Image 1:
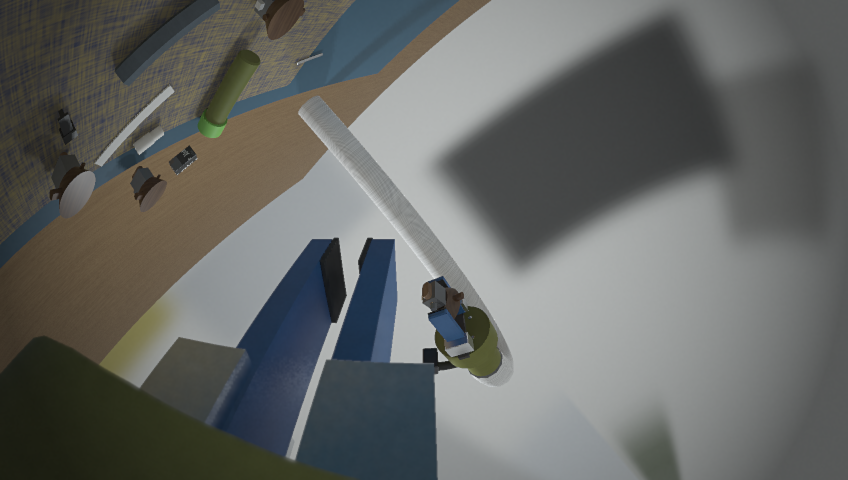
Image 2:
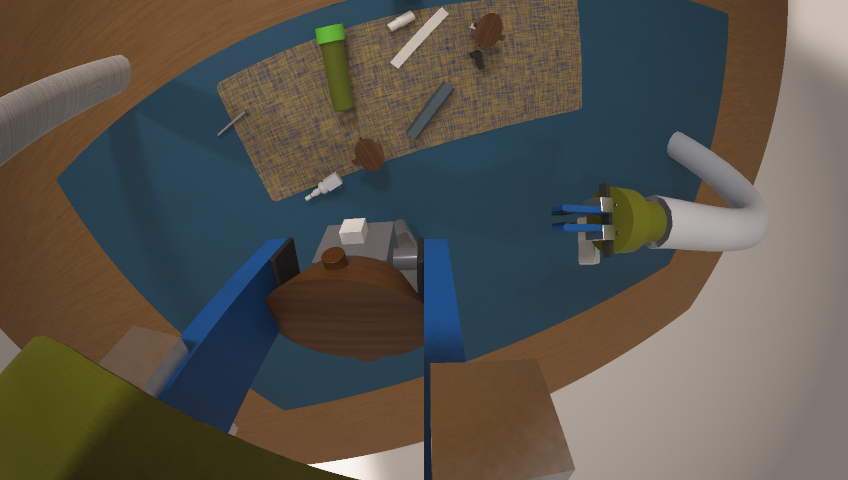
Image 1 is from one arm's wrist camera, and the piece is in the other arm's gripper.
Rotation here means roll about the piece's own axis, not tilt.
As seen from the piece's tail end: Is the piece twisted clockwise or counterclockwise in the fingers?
counterclockwise
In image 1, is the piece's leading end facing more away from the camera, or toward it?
toward
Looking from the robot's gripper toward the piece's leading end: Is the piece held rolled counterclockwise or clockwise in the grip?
counterclockwise
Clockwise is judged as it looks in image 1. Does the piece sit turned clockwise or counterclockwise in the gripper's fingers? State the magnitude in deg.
5° clockwise
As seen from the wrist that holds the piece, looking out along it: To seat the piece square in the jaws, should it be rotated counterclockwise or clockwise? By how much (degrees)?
5° clockwise
